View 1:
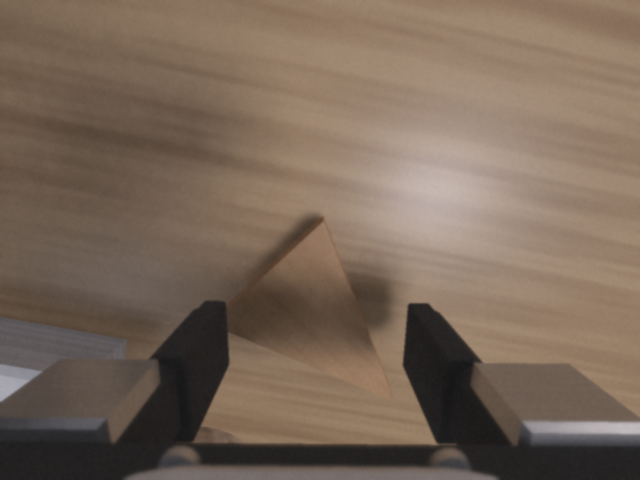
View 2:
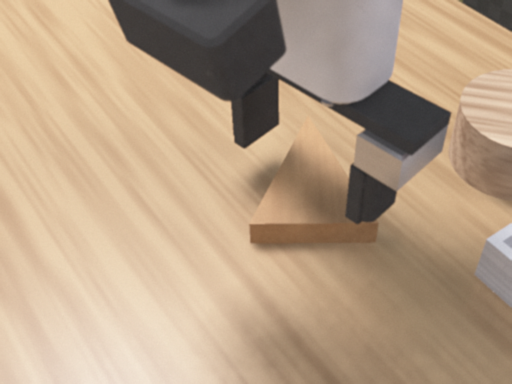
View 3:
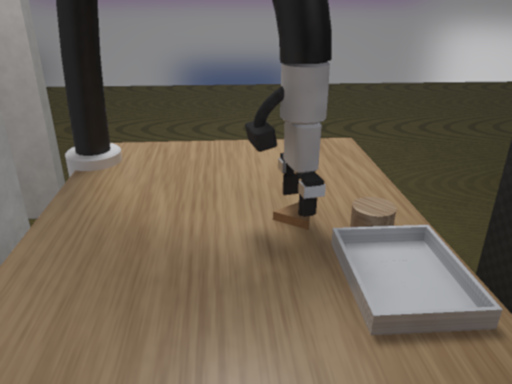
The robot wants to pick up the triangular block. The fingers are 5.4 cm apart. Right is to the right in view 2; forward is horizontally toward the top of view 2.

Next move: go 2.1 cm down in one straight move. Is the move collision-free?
No
